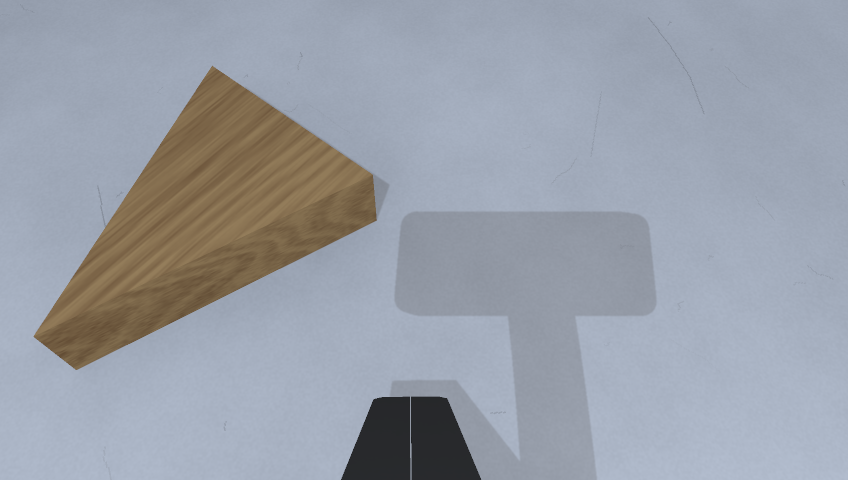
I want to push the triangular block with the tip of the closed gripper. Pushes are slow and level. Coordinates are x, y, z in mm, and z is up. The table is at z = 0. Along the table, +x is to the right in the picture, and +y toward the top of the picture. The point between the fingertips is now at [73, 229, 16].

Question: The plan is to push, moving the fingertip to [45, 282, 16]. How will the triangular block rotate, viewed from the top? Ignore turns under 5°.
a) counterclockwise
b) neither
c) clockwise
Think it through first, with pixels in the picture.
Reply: The push goes from [410, 406] to [292, 182].
In the picture, it goes mostly up.
The center of mass is at [224, 205]. Projected to the push's height, it's at [218, 192].
The push's line passes right of the center of mass.
Pushing up, right of the center of mass, turns it counterclockwise.
Answer: a
